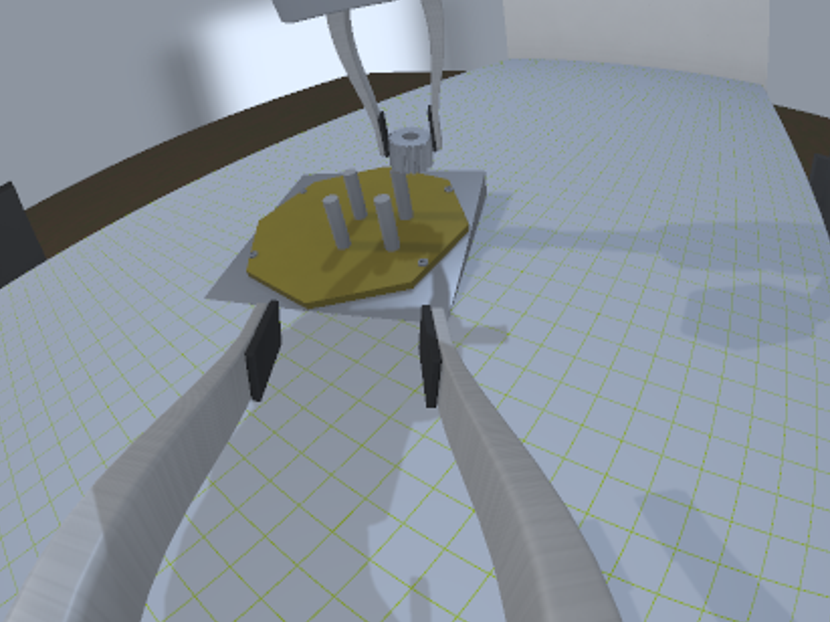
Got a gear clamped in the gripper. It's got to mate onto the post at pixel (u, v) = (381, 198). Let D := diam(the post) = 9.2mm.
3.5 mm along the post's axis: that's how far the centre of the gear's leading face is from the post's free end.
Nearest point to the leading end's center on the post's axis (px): (380, 193)
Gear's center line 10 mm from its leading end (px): (411, 148)
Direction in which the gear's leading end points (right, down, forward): [0.09, 0.73, 0.68]
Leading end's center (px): (411, 163)
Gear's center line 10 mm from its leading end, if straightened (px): (409, 148)

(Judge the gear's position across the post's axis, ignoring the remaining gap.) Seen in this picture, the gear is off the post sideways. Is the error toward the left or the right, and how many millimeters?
Toward the right, 21 mm

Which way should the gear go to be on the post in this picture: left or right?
left

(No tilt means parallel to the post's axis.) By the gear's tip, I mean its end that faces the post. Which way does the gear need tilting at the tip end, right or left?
Right

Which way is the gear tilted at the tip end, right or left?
Left

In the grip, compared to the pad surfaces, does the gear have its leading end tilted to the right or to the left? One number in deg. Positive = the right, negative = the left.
-6.9
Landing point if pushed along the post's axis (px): (412, 168)

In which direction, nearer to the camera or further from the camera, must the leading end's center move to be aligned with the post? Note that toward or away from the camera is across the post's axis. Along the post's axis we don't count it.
Nearer
